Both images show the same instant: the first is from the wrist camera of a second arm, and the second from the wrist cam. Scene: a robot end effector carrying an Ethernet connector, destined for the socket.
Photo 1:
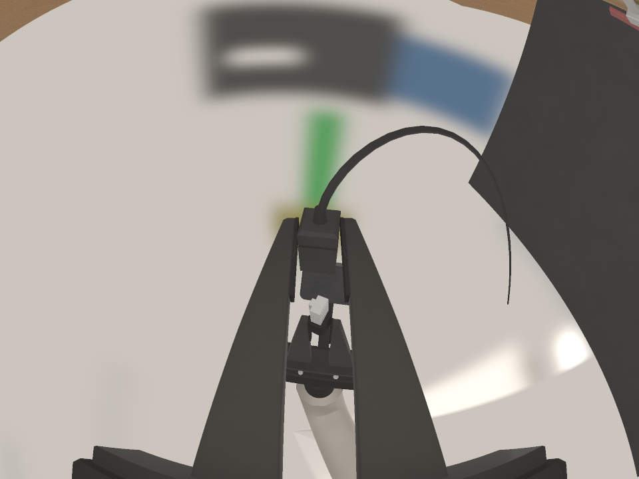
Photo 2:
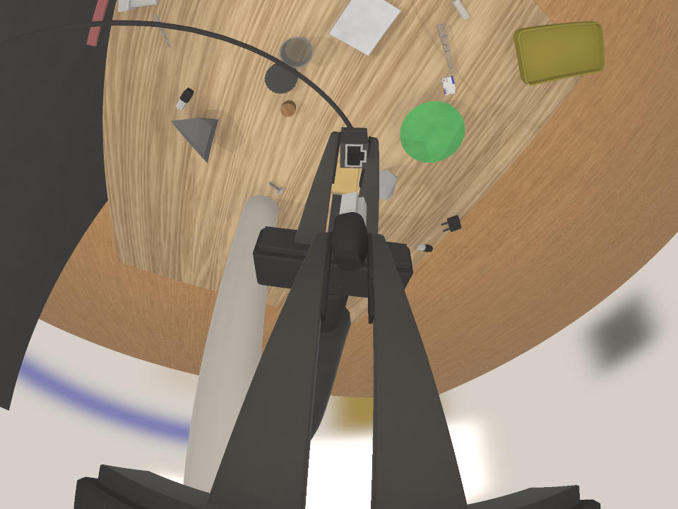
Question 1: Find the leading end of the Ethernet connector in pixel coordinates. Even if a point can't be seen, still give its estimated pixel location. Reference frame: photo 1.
[318, 304]
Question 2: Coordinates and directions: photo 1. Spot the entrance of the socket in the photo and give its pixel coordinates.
[319, 258]
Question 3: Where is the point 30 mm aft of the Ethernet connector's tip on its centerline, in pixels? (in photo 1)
[320, 325]
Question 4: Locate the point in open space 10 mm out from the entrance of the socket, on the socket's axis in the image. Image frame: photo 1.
[319, 271]
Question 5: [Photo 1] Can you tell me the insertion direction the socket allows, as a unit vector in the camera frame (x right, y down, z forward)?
[0.00, -0.67, -0.74]
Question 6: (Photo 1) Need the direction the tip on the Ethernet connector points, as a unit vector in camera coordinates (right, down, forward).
[-0.04, -0.68, -0.73]
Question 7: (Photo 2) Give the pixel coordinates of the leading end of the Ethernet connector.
[353, 203]
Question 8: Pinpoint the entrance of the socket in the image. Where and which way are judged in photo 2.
[353, 155]
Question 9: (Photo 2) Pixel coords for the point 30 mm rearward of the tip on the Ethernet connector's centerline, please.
[348, 253]
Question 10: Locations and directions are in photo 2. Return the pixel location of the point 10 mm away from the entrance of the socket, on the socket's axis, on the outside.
[353, 164]
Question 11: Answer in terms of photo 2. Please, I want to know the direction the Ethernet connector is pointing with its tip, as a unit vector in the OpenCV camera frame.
[0.09, -0.75, 0.66]
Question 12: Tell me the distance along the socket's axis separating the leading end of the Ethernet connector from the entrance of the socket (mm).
41 mm
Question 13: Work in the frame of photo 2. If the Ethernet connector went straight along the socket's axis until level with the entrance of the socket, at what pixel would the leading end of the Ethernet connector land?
[353, 158]
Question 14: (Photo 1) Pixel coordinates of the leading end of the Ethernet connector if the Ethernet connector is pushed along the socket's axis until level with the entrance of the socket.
[319, 261]
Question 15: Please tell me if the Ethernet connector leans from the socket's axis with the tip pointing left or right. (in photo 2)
Right
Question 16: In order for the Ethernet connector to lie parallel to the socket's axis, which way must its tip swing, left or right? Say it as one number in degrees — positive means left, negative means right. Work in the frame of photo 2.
2
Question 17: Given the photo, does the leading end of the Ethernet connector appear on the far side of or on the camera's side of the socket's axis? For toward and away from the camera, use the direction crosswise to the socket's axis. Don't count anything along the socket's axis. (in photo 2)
Far side
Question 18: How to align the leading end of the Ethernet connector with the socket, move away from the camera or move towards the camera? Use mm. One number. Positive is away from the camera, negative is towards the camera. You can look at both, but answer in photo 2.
-2
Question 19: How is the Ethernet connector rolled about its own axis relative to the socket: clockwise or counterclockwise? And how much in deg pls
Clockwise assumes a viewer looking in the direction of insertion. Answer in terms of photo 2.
Counterclockwise, 18°
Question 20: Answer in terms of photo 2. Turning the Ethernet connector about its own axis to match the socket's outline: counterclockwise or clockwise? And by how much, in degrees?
Clockwise, 18°
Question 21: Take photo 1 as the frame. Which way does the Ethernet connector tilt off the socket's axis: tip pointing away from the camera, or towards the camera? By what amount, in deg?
Away, 1°
